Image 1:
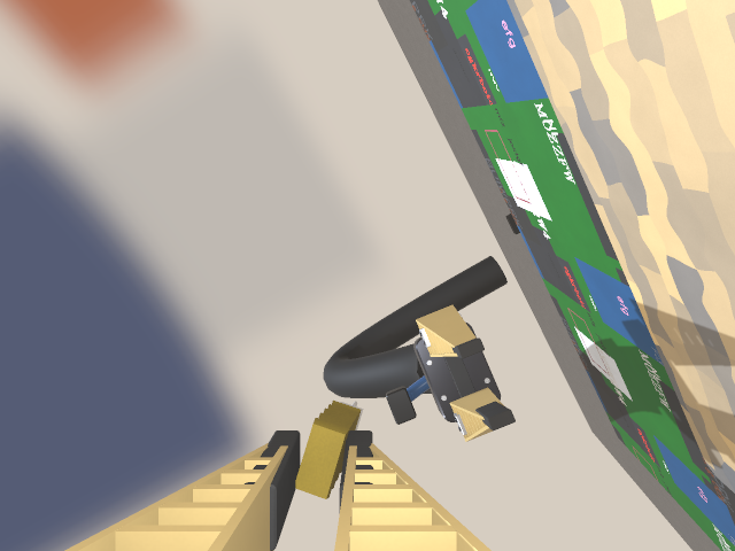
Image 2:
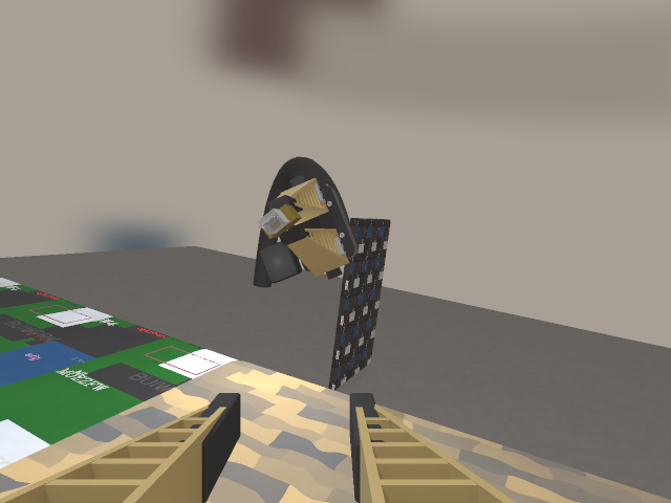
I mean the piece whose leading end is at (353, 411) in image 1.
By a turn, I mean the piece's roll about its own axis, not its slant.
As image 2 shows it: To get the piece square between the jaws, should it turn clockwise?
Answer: yes
